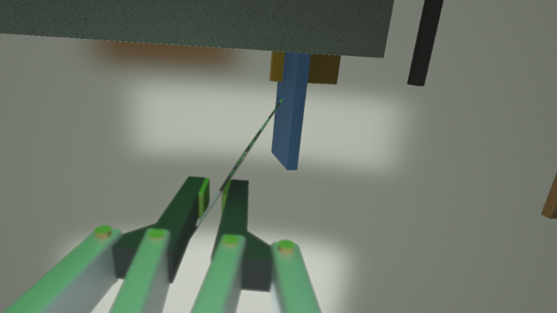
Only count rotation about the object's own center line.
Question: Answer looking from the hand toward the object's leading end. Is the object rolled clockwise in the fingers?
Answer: yes

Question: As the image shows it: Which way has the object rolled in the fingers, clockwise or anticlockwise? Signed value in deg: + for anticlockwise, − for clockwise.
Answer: -28

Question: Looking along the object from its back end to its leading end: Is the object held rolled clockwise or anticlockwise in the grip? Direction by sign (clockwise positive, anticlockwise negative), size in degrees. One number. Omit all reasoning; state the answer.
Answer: 28

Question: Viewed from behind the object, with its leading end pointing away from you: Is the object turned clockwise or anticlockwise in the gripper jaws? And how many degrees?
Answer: 28° clockwise
